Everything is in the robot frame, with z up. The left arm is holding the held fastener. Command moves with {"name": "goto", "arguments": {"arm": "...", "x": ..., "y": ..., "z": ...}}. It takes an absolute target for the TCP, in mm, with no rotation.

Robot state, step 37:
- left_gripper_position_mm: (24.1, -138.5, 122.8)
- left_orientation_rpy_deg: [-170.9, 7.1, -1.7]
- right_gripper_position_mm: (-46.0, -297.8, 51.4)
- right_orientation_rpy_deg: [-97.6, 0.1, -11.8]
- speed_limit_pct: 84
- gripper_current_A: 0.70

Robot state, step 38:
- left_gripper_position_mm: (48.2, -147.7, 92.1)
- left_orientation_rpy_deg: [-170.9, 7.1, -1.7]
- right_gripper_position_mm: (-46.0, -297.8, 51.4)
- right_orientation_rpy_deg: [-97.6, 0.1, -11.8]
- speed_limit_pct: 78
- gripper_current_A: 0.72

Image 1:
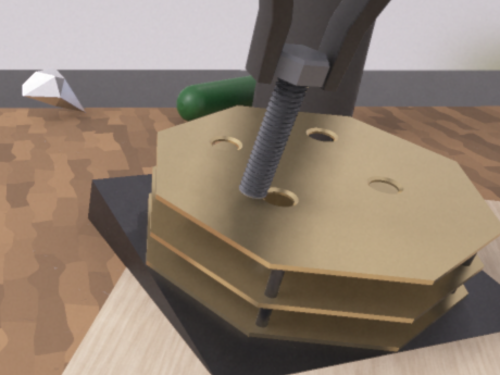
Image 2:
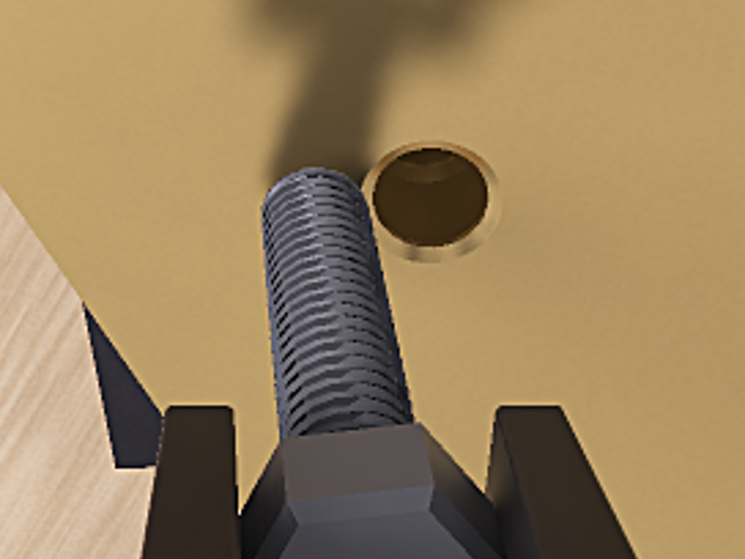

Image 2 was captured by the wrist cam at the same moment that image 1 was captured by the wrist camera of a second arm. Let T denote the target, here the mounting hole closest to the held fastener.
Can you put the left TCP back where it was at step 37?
{"name": "goto", "arguments": {"arm": "left", "x": 24.1, "y": -138.5, "z": 122.8}}
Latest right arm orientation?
[-97.6, 0.1, -11.8]
